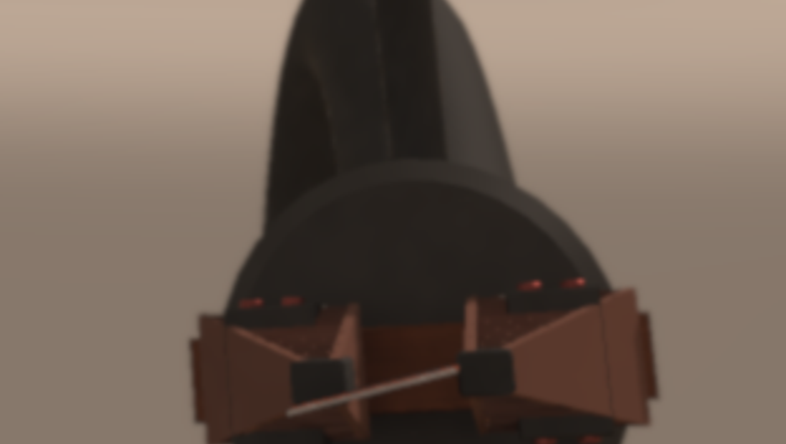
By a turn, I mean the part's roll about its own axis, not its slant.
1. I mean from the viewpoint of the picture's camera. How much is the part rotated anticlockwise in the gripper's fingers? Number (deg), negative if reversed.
11

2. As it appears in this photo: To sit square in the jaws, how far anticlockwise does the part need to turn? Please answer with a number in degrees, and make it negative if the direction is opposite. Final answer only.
-11

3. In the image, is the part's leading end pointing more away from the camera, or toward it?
toward
